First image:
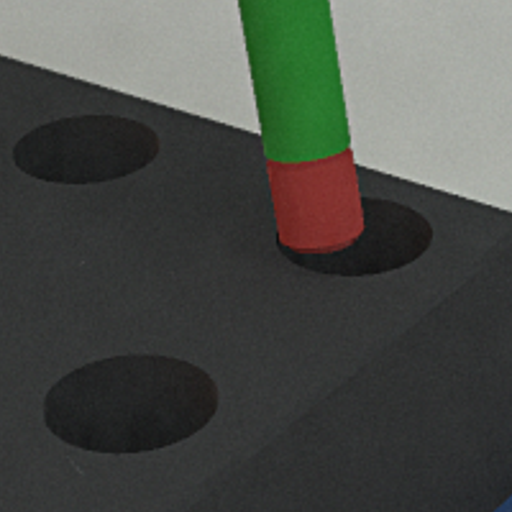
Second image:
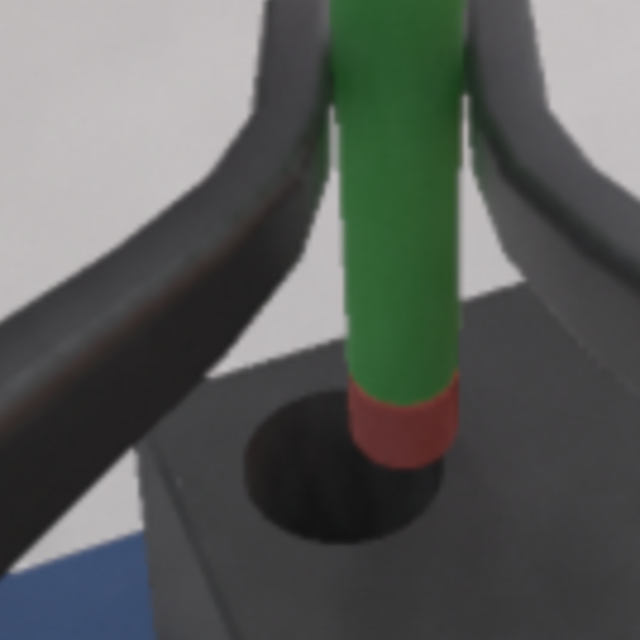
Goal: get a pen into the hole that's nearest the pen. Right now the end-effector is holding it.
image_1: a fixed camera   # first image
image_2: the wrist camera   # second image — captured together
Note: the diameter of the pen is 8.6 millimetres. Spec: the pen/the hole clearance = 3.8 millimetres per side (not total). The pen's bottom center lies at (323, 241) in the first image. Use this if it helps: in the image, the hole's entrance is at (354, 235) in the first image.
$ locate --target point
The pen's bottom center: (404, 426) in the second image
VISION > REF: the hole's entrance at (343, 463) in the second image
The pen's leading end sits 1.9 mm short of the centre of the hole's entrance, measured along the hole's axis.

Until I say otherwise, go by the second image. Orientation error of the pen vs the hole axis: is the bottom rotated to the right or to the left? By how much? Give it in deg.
0.3° right
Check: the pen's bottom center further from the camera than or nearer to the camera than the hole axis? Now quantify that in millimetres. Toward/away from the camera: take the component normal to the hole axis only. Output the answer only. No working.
2.0 mm further
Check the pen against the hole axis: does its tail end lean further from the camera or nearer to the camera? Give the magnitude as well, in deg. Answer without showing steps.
11.9° nearer
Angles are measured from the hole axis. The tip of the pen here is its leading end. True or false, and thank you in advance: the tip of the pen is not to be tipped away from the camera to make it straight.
True
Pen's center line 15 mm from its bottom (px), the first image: (299, 95)
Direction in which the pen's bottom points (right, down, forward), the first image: [0.12, 0.86, 0.50]
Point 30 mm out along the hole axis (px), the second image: (332, 167)
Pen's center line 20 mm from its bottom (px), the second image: (401, 276)
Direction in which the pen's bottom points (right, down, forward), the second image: [0.02, 0.74, 0.67]
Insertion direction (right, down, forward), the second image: [0.02, 0.87, 0.50]
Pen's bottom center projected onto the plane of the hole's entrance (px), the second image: (404, 443)
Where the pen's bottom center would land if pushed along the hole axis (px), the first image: (324, 258)
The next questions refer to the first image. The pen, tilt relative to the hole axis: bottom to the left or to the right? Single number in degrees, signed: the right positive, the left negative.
+6.0
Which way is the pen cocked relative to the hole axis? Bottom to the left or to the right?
Right
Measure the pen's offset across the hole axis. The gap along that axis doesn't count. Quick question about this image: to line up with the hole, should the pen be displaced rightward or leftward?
It should be displaced rightward.
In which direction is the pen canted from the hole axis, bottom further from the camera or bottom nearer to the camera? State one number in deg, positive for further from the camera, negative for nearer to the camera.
-10.3
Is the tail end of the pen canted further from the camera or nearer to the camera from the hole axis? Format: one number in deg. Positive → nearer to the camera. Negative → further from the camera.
-10.3
